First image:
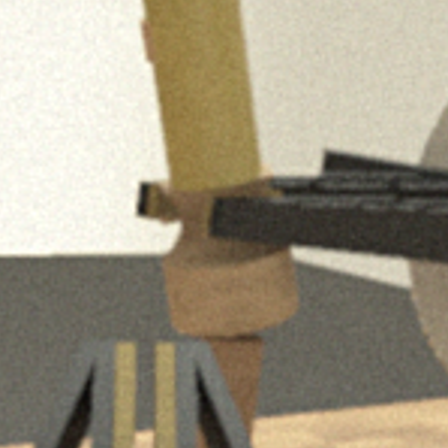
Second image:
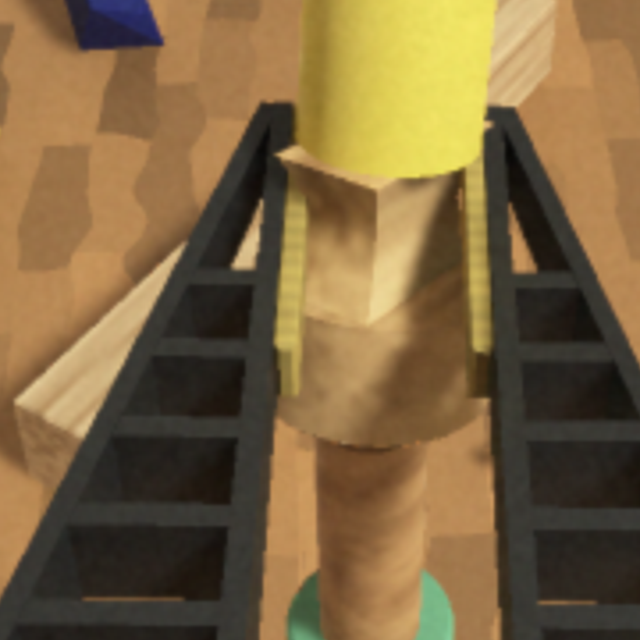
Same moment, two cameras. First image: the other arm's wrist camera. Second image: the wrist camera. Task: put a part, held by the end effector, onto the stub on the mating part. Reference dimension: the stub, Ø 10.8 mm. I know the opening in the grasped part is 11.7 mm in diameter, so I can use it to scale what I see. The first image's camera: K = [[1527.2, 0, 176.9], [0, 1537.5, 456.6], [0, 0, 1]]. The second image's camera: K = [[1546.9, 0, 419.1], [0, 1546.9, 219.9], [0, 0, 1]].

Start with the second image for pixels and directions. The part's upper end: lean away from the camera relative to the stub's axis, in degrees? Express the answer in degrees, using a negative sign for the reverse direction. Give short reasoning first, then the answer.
If it were straight, the part would be seen about 42° from end-on
It's seen about 58° from end-on
Its upper end leans 58 - 42 = 16° further from the camera, so its bottom points nearer to the camera
=> +16
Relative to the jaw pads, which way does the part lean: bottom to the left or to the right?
left
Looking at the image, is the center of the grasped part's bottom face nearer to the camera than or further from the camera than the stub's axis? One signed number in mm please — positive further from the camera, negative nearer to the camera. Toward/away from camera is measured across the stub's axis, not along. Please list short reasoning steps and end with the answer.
The second image: bottom at (371, 380), stub at (371, 407)
The first image: bottom at (235, 314), stub at (233, 335)
Let g be the gap along the axis, d the offset away from the second image's camera, and s the offset to the right in the second image
s ≈ 0.0 mm
In the second image it looks 2.5 mm out along the axis: 0.65 g + 0.76 d = 2.5
In the first image it looks 3.6 mm out along the axis: 0.98 g - 0.12 d + 0.13 s = 3.6
Solving: g = 3.7 mm, d = 0.1 mm
=> +0.1
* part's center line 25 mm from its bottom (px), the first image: (215, 171)
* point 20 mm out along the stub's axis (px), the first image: (247, 219)
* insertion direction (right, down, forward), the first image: [-0.11, 0.96, 0.26]
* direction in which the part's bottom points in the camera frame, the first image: [0.15, 0.91, 0.39]
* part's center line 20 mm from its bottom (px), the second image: (385, 181)
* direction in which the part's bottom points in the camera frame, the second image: [-0.08, 0.90, 0.44]
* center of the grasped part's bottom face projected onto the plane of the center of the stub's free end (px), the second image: (371, 406)
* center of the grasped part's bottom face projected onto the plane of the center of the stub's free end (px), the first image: (232, 335)
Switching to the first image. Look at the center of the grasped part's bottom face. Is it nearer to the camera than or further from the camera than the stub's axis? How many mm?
0.1 mm nearer
